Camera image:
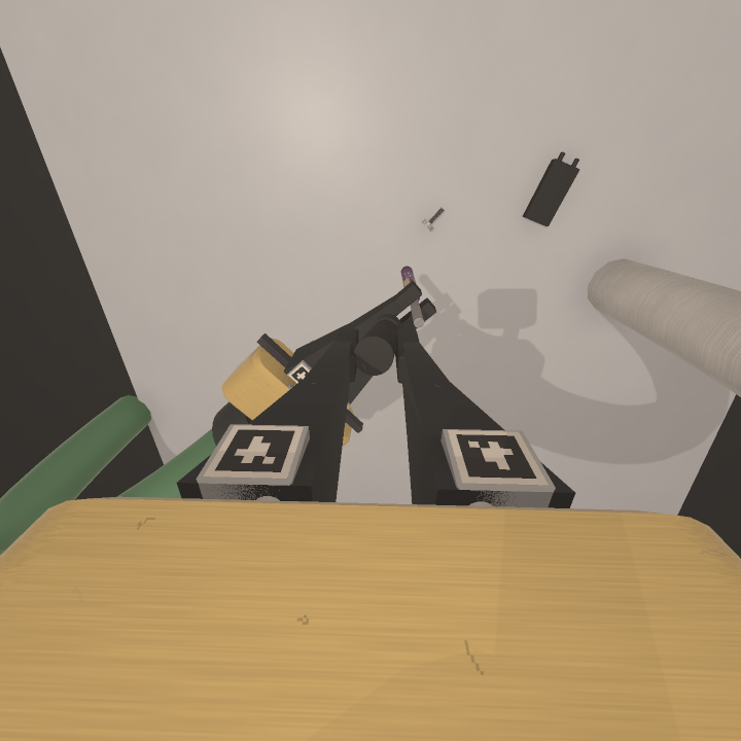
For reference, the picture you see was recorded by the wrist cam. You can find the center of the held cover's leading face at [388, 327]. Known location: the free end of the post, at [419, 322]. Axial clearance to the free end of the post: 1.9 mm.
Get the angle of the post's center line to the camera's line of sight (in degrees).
21 degrees
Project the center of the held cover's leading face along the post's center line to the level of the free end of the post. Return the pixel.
[388, 326]
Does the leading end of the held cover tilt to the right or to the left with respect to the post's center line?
Right
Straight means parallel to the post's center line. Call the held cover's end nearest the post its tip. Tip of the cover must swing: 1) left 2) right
1
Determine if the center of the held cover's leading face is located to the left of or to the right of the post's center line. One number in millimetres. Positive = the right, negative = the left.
-19
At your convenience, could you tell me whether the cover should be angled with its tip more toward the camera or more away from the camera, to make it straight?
Toward
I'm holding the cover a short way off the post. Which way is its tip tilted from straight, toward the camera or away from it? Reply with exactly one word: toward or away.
away
